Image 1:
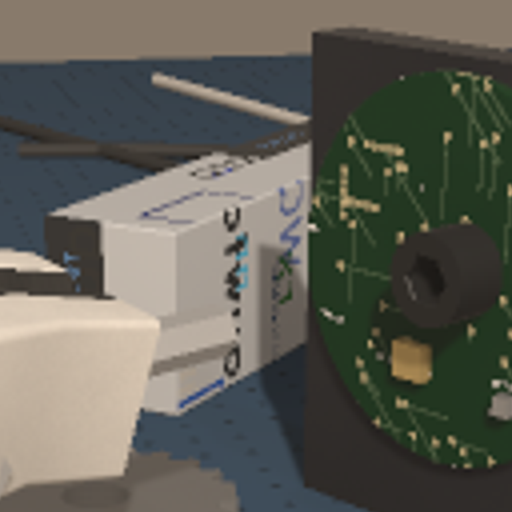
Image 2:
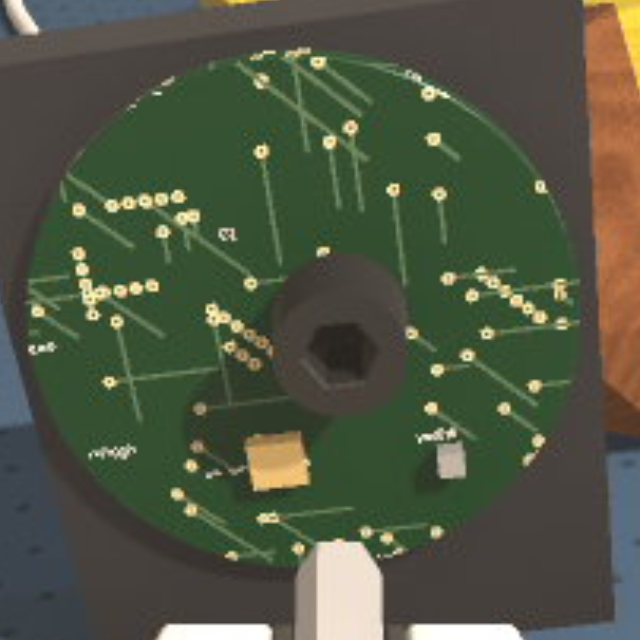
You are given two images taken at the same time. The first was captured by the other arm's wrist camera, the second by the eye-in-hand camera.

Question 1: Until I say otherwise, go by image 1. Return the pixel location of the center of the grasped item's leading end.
[223, 329]
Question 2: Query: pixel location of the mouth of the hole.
[425, 280]
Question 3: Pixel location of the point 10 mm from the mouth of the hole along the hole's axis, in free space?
[382, 292]
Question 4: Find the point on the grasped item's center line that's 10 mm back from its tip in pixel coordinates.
[170, 343]
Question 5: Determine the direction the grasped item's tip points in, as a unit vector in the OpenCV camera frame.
[0.72, -0.33, 0.62]
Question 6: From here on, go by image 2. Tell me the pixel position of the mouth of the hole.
[340, 355]
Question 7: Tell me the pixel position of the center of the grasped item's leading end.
[339, 569]
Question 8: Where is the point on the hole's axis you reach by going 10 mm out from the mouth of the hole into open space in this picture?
[340, 398]
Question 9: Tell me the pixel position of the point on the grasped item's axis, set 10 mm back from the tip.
[339, 632]
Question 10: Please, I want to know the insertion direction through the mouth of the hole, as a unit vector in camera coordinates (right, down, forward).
[0.00, -0.62, 0.78]
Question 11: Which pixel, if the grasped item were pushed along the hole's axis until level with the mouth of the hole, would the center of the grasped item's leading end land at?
[339, 350]
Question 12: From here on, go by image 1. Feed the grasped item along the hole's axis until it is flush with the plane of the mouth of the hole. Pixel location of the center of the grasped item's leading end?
[425, 276]
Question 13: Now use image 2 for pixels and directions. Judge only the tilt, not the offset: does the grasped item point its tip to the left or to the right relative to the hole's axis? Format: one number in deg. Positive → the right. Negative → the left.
0
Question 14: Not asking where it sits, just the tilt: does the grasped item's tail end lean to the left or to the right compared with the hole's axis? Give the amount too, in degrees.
0 degrees
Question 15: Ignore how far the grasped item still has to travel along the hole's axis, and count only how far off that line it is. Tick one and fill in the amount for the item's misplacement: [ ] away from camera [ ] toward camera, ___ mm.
Toward camera, 0.7 mm
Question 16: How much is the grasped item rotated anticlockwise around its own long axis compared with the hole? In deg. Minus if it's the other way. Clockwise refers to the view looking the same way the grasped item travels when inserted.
-8
